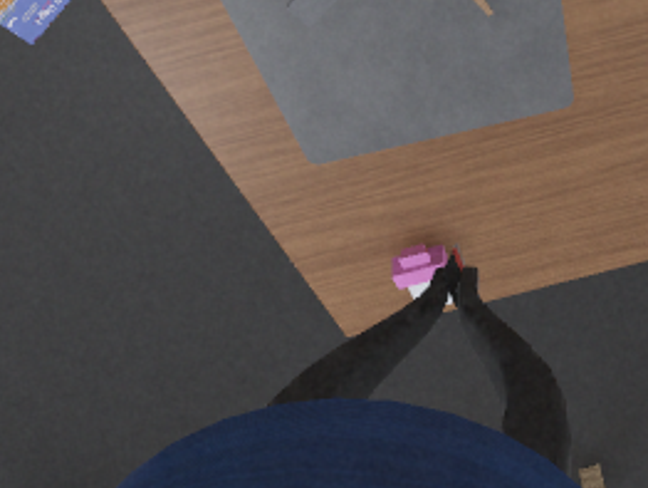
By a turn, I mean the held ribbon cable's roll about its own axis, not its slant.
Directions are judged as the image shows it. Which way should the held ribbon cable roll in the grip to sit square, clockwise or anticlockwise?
Clockwise
